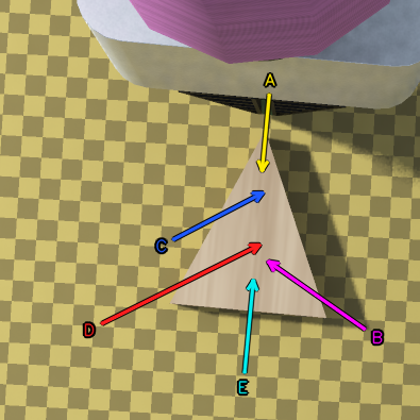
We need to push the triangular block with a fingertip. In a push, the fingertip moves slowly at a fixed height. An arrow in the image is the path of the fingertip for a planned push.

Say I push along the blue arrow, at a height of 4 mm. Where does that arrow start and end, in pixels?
From (173, 239) to (262, 193)

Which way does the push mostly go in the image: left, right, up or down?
right

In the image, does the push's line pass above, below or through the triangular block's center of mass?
Above it

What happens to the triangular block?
It slides, and turns clockwise by about 20° (seen from above).
